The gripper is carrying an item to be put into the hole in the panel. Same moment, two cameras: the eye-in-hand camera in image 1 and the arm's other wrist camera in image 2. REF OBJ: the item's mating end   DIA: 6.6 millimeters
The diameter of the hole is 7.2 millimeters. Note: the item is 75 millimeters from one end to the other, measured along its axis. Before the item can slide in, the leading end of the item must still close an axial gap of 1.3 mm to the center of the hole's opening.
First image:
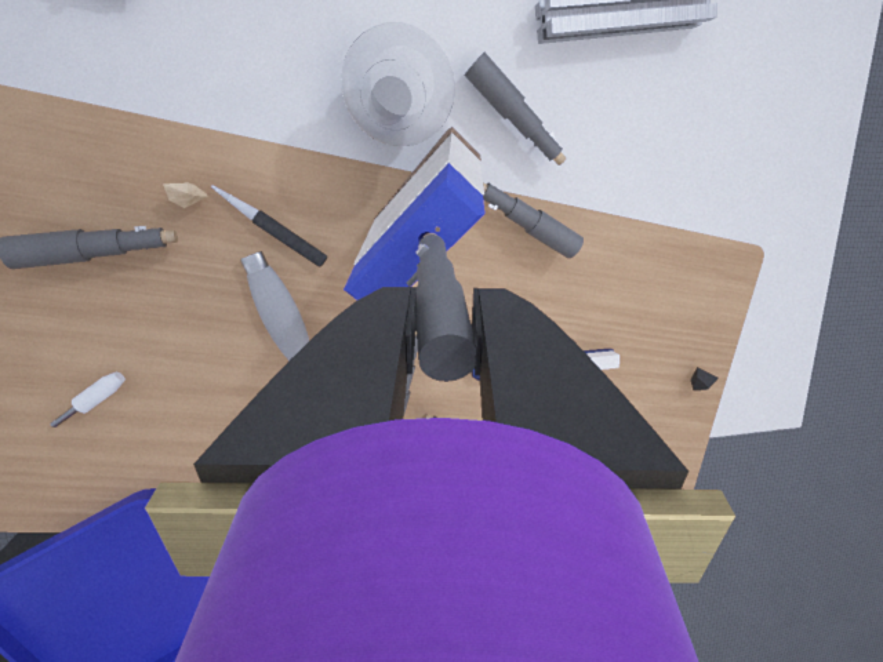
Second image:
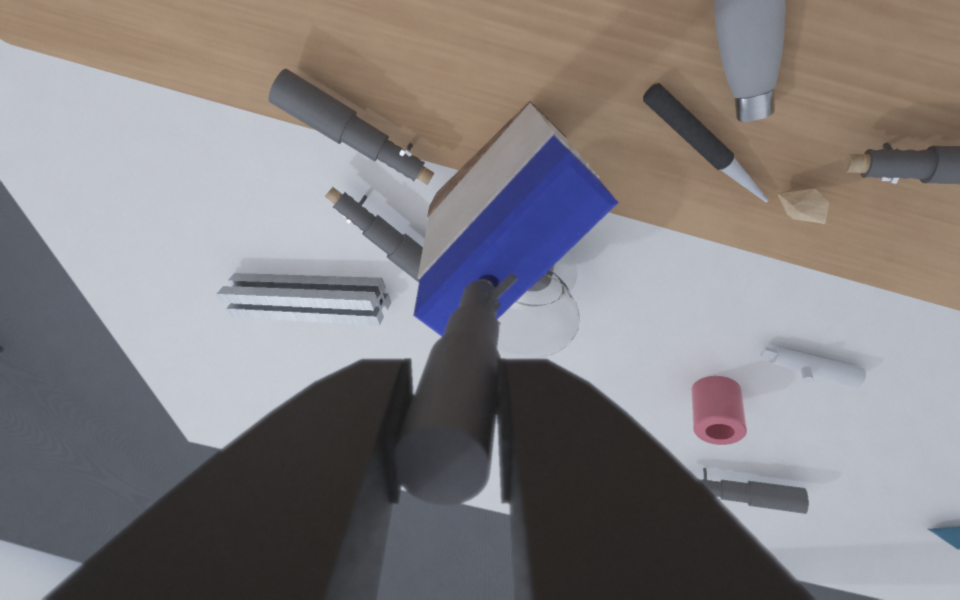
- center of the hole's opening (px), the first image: (426, 240)
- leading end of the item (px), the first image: (430, 240)
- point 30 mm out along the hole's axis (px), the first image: (421, 272)
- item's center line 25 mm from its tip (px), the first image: (435, 270)
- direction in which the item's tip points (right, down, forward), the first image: [-0.09, -0.56, 0.82]
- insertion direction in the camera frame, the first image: [0.03, -0.51, 0.86]
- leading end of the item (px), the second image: (482, 289)
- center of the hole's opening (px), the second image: (488, 285)
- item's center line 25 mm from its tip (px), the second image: (473, 328)
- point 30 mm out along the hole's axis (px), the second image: (492, 340)
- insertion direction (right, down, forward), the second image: [-0.03, -0.46, 0.89]
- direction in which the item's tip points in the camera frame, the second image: [0.09, -0.40, 0.91]
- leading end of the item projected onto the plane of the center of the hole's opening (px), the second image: (482, 287)
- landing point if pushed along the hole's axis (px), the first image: (431, 239)

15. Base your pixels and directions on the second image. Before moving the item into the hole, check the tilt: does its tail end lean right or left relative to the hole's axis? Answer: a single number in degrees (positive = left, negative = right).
7

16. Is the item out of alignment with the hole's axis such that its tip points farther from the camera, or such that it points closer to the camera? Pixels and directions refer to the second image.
farther

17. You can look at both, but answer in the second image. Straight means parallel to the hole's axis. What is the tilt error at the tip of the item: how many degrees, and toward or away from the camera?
4° away from the camera

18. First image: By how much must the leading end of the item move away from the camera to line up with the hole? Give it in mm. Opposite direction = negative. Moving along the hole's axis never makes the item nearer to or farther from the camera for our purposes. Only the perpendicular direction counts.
0.8

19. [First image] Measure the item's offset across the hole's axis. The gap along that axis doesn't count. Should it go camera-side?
No.

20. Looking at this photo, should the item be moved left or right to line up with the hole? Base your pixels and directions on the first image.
It should be moved left.
